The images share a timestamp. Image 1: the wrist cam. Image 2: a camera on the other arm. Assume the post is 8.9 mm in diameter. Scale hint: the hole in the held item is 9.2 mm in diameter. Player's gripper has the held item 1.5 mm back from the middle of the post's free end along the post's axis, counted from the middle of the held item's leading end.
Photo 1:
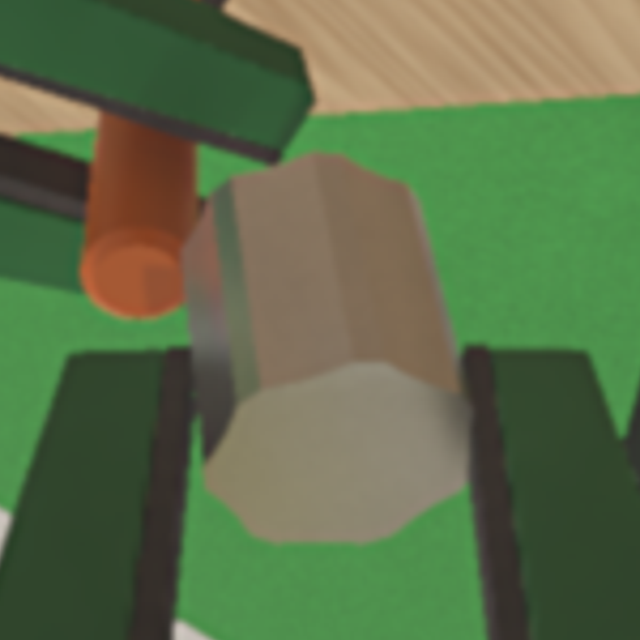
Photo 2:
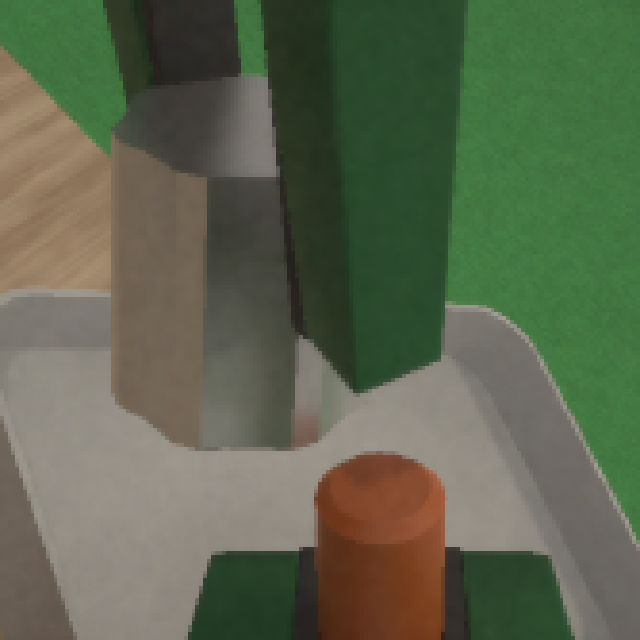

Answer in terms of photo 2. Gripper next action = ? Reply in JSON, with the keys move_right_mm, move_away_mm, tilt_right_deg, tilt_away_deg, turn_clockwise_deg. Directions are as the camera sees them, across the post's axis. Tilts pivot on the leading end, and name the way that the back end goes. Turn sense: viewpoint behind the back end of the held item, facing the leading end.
{"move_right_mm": 9.5, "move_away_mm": -9.5, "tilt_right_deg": -5, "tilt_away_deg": -8, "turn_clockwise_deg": 0}
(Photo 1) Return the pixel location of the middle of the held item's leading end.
(303, 242)
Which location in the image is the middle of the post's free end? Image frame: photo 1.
(138, 282)
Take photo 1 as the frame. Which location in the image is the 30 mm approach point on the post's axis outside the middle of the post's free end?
(120, 590)
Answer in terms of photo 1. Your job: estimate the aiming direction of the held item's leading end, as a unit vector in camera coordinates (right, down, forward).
[-0.12, -0.57, 0.81]
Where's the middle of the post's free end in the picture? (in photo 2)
(380, 486)
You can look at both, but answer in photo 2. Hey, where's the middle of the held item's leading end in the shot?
(240, 384)
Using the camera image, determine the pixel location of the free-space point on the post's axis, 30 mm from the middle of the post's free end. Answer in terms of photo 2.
(379, 96)
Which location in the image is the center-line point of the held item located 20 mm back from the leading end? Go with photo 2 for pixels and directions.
(250, 126)
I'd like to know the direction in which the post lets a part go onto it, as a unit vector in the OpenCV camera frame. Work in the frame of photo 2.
[0.01, 0.84, 0.55]
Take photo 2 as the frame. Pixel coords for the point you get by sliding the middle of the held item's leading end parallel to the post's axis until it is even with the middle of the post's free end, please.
(241, 401)
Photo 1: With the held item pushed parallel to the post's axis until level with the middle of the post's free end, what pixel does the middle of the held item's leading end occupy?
(302, 229)
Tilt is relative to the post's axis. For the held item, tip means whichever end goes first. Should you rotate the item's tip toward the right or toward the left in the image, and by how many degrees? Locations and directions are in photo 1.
Toward the right, 5°
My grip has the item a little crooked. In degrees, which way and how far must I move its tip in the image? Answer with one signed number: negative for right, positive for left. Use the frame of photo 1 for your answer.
-5°
